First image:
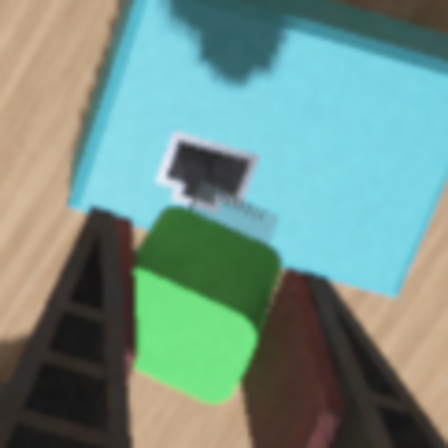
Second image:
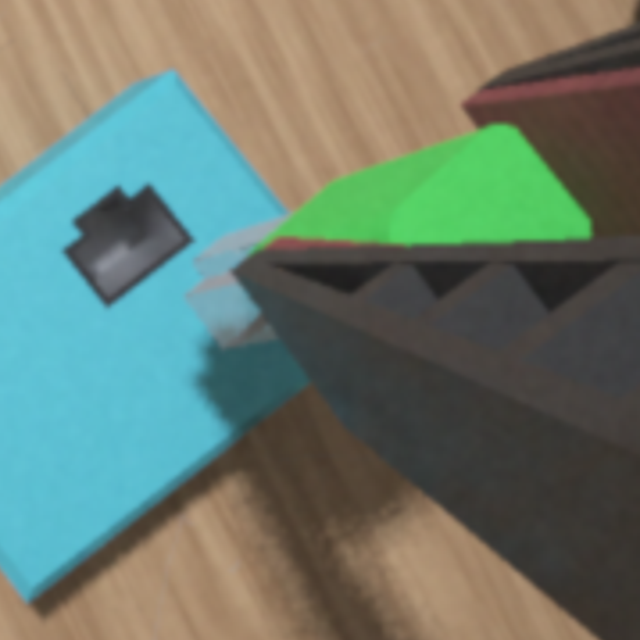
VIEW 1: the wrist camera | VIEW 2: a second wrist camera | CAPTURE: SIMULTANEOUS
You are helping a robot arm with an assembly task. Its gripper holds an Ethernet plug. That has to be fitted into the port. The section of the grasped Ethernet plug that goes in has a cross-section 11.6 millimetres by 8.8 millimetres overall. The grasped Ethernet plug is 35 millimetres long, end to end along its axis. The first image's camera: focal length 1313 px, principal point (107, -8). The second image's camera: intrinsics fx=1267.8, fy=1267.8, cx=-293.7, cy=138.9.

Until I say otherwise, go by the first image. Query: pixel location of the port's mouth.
(207, 169)
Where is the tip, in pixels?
(233, 217)
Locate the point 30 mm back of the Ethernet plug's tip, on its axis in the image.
(184, 316)
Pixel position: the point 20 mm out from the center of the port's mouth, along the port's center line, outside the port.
(216, 227)
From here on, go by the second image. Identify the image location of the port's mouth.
(128, 245)
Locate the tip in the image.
(237, 291)
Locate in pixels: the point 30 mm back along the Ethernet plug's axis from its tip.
(445, 240)
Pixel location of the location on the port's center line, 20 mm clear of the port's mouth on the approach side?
(183, 248)
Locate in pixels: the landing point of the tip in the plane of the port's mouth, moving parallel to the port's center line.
(154, 280)
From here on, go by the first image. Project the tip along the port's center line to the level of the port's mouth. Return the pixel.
(219, 139)
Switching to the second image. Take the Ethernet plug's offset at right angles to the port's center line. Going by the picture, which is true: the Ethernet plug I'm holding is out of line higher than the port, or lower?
lower
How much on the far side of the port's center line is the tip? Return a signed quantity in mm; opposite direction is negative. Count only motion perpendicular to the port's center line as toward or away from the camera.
3.6
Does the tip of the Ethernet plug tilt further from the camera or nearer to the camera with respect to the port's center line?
nearer
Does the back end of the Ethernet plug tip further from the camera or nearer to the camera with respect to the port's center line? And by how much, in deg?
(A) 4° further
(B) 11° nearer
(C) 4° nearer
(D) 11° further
D
